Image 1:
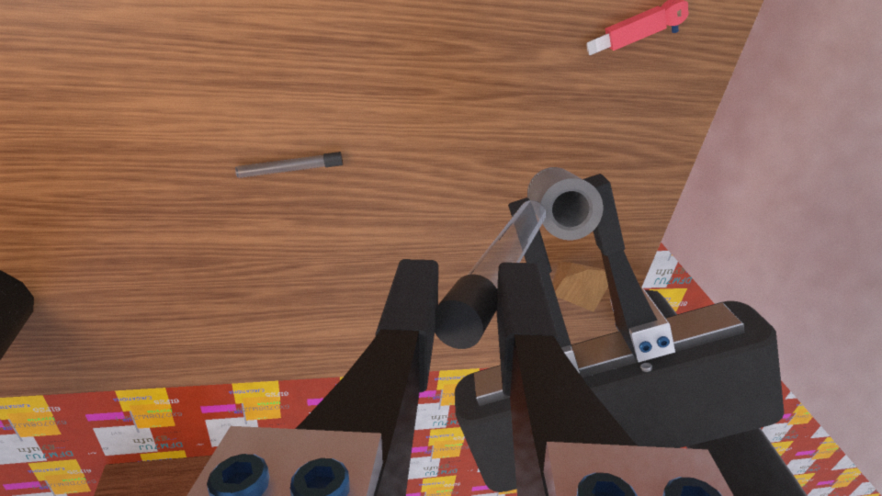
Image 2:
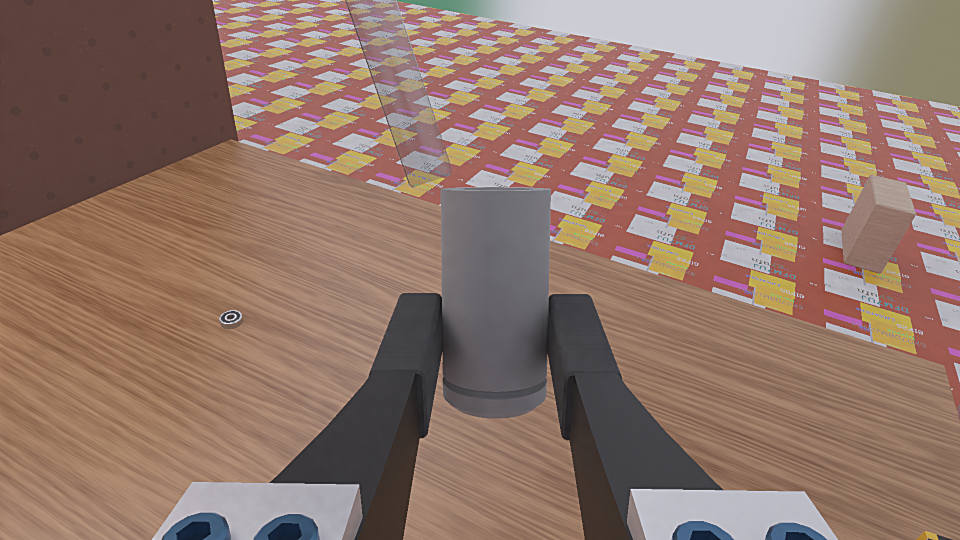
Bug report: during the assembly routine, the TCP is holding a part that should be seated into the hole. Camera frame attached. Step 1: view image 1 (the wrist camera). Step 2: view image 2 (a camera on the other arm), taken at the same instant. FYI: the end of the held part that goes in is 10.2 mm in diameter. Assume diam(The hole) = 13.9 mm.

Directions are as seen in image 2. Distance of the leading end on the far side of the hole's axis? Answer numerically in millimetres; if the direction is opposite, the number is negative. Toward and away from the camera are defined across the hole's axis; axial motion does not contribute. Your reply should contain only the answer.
4.5
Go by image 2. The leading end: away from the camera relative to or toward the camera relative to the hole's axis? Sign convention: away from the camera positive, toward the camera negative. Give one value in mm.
4.5
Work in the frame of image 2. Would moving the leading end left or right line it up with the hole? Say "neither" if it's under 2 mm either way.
Right
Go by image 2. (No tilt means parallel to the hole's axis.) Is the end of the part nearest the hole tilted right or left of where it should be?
right
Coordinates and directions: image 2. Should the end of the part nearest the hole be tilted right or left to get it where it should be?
left
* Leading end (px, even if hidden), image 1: (532, 212)
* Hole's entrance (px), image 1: (571, 209)
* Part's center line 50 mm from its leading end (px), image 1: (500, 261)
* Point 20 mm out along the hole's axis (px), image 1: (582, 219)
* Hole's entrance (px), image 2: (495, 188)
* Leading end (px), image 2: (431, 181)
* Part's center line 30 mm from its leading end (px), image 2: (385, 44)
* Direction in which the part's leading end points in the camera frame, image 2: [0.31, 0.94, 0.17]
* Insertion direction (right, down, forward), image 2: [0.00, 0.99, 0.17]
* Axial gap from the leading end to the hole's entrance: 1.6 mm
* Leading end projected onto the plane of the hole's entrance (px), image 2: (432, 188)
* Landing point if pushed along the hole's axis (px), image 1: (532, 212)
